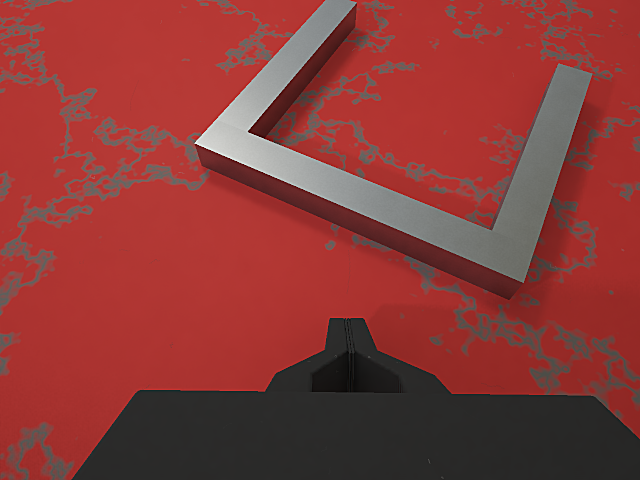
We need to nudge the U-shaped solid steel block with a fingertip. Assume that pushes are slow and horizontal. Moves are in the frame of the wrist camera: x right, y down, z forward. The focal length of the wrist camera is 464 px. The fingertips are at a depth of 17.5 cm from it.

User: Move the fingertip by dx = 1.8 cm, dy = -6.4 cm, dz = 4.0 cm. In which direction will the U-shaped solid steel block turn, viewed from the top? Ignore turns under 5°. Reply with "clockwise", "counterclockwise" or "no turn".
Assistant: no turn

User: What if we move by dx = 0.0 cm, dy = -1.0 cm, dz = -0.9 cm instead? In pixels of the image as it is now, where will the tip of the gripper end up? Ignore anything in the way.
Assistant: [348, 317]

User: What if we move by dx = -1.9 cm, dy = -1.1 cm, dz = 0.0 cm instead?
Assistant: [297, 311]
